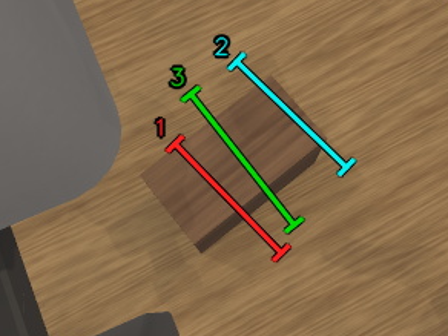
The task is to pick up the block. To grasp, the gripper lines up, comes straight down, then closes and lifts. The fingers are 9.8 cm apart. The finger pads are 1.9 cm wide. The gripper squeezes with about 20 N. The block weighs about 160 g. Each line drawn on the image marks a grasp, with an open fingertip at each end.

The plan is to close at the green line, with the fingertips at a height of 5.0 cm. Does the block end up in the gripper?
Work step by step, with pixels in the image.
Open fingertips: (190, 94) and (294, 224)
Way in: clear.
The fingers overlap it by 0.4 cm from their tips.
Width at the pads: 5.0 cm
Once gripped, the pads press on it head-on.
Weight: about 160 g
Center of mass: (234, 168), 0.4 cm horizontally from the middle of where it's gripped
The pads can hold that.
Answer: Yes
